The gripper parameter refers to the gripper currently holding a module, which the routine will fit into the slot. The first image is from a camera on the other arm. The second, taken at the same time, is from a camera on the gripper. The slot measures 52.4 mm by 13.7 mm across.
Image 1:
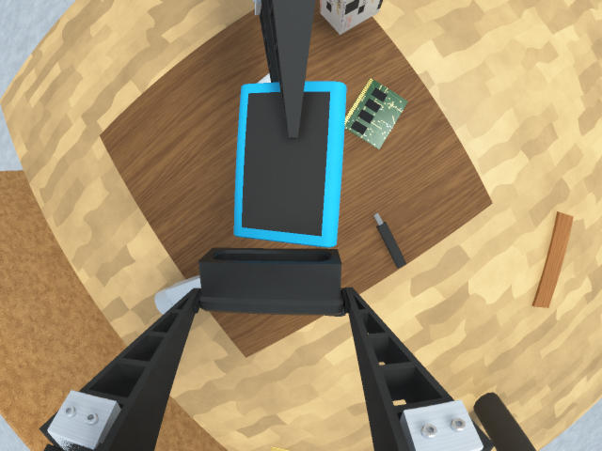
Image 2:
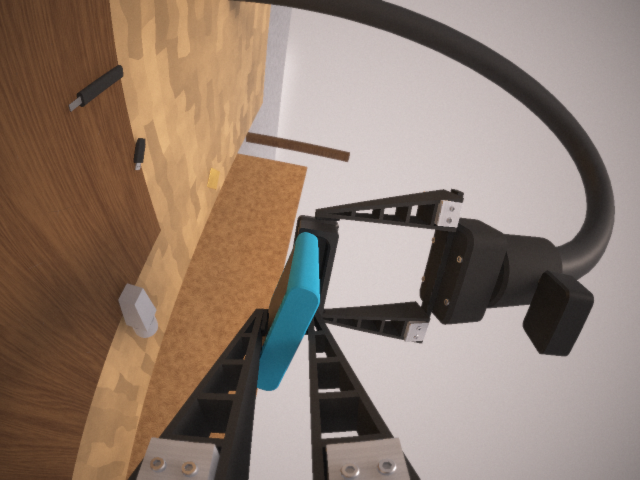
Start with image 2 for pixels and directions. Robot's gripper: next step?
Tilt the module's back end 4° away from the camera, pivoting on its leading end. Roll it 13° counterclockwise, as seen from its back end. Shift the module 10.0 mm right and 6.3 mm away from the camera. Then guide it straight in.
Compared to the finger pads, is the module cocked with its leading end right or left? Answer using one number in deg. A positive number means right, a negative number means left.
+2
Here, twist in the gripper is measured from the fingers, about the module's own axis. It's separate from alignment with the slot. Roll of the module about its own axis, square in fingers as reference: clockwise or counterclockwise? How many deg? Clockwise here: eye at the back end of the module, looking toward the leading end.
clockwise, 25°
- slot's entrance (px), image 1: (270, 255)
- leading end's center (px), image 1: (283, 239)
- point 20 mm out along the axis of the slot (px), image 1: (269, 211)
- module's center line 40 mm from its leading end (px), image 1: (287, 155)
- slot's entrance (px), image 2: (310, 279)
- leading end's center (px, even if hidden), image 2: (293, 272)
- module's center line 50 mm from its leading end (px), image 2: (286, 314)
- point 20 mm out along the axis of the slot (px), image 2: (310, 295)
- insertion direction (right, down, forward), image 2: [-0.04, -0.33, 0.94]
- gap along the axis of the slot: 4.6 mm
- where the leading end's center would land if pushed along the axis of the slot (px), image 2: (293, 269)
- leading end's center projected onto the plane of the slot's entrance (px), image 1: (283, 248)
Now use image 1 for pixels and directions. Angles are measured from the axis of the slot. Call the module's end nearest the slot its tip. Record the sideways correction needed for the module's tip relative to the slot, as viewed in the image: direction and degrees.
Right, 4°
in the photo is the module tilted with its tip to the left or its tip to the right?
left
